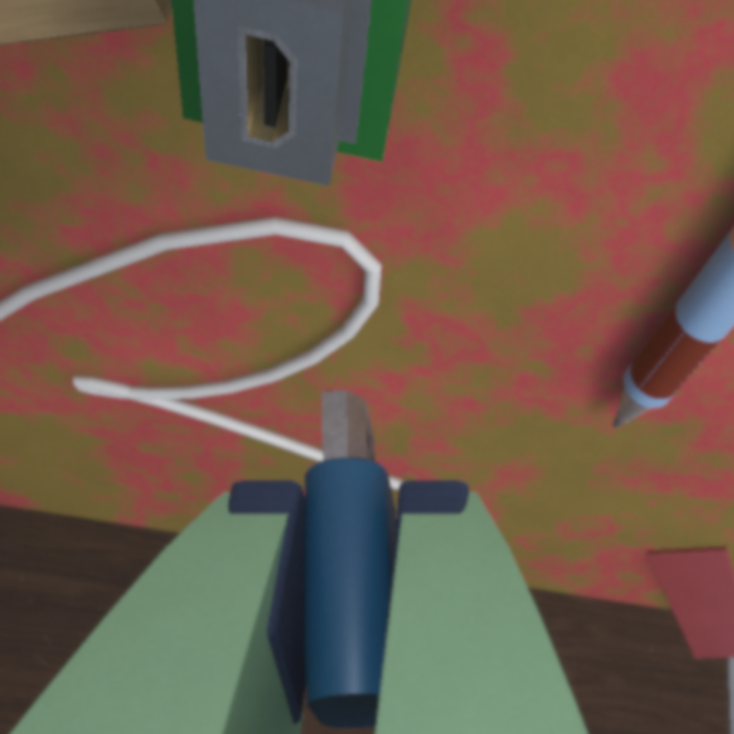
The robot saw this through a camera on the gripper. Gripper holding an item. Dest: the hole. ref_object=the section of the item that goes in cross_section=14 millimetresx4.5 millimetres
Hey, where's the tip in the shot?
[350, 420]

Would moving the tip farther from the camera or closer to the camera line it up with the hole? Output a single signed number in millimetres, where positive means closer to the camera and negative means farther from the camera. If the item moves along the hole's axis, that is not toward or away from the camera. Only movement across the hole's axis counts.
15.7

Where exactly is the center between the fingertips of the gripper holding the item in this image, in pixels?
[358, 532]

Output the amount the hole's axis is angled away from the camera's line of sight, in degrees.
43°

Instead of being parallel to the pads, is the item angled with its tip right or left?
Left

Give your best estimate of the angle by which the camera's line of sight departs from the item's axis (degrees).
60°

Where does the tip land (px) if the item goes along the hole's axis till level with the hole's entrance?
[384, 225]

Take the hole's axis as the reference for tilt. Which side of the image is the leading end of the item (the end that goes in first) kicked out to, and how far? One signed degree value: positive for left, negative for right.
9°

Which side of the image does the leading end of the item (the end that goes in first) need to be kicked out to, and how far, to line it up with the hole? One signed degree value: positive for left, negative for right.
-9°

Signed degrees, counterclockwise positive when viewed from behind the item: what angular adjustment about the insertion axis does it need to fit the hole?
-12

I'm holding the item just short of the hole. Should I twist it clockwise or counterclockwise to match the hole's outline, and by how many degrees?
Clockwise, 12 degrees.

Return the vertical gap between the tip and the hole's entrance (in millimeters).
29.9 mm
